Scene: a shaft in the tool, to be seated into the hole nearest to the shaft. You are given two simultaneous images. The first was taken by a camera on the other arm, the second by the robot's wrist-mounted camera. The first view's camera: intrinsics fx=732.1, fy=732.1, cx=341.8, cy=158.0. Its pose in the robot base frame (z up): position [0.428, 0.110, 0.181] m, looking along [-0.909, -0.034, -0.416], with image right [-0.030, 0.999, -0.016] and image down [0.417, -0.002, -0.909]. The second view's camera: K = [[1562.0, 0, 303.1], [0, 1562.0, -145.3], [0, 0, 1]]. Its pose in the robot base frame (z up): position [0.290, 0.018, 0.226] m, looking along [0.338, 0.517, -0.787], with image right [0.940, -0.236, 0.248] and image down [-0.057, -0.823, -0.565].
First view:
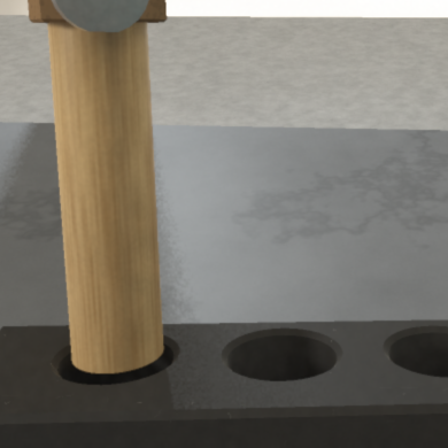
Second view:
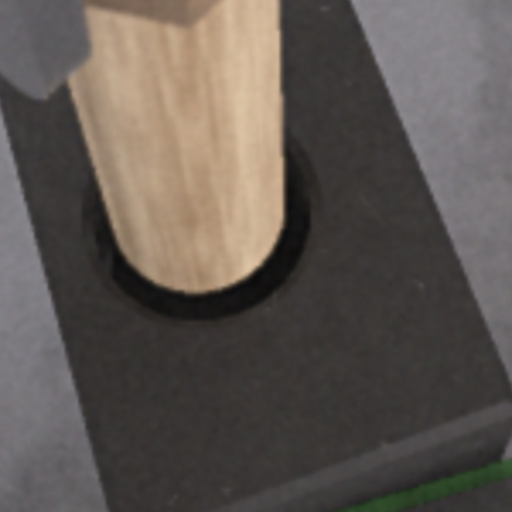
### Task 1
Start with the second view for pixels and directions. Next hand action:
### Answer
It's lined up and straight, so push it straight in.
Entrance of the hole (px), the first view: [116, 355]
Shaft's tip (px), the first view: [118, 353]
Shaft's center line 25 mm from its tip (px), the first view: [110, 214]
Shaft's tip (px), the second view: [197, 206]
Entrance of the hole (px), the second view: [201, 208]
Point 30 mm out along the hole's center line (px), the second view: [179, 60]
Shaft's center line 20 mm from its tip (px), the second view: [183, 117]
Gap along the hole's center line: 0.3 mm
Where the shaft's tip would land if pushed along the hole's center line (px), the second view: [198, 207]
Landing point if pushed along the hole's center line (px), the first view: [118, 354]
